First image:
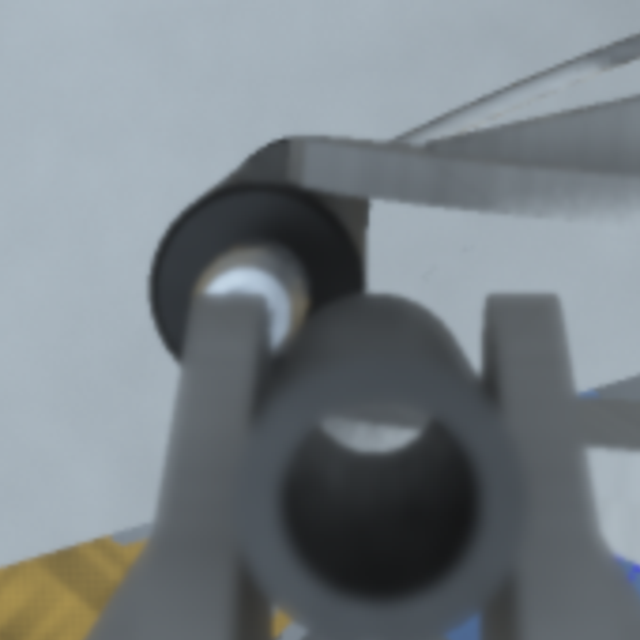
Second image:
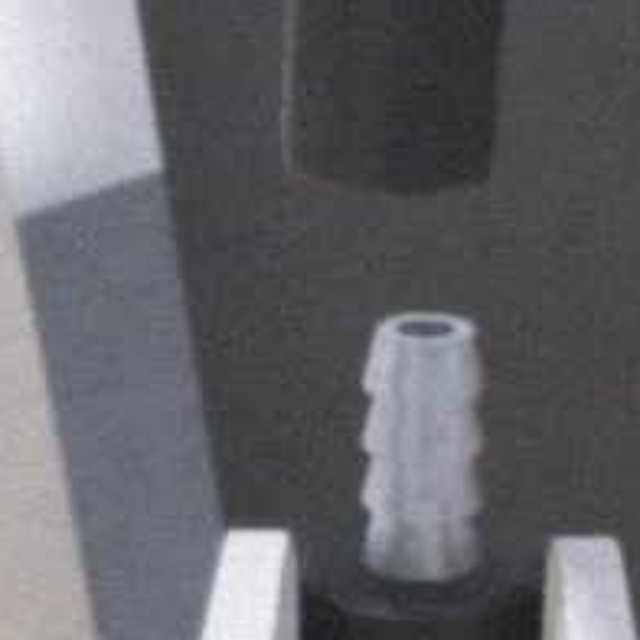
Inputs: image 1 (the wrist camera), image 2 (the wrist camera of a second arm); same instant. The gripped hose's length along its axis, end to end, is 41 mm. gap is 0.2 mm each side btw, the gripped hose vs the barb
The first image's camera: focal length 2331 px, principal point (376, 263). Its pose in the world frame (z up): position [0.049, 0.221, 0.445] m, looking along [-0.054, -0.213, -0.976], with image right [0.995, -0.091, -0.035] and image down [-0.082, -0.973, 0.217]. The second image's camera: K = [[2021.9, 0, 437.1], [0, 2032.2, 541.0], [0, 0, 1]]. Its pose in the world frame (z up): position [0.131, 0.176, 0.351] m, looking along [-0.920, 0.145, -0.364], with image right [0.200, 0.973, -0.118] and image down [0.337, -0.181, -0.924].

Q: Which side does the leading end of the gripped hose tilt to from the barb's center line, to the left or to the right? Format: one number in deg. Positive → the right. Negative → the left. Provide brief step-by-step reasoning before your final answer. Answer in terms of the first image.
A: Leading end at (374, 386)
30 mm back along its center line: (378, 460)
If it were straight, that would be at (375, 498)
The difference has a component of 3.0 px to the right
At about 27.23 px/mm, that's 3.0 / 27.23 = 0.1 mm
Its back end leans asin(0.1 / 30) = 0° that way
Final answer: 0

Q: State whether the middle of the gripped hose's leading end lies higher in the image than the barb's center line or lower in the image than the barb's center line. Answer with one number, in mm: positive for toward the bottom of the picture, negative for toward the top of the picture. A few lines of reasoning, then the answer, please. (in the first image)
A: Leading end at (374, 386), barb at (245, 313)
Gap along the axis ≈ 9.4 mm
Pushed straight on, it lands at (373, 362)
Its miss has a component of 49.5 px toward the bottom of the picture
Scale that way ≈ 18.57 px/mm
Offset = 49.5 / 18.57 = 2.7 mm
Final answer: 2.7

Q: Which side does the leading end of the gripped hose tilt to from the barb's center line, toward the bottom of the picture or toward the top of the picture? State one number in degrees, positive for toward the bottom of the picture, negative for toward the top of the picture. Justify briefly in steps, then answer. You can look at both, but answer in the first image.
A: Leading end at (374, 386)
30 mm back along its center line: (378, 460)
If it were straight, that would be at (375, 498)
The difference has a component of 37.8 px toward the top of the picture
At about 26.92 px/mm, that's 37.8 / 26.92 = 1.4 mm
Its back end leans asin(1.4 / 30) = 3° that way, so its leading end points toward the bottom of the picture
Final answer: 3
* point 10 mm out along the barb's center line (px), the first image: (234, 334)
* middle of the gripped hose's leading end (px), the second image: (386, 170)
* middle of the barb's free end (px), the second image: (425, 328)
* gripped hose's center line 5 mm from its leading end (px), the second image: (393, 56)
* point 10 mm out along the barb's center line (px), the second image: (429, 125)
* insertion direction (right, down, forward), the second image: [-0.02, 0.92, 0.39]
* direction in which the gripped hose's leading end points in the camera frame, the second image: [-0.07, 0.92, 0.39]
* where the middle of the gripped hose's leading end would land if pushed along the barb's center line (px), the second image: (384, 372)
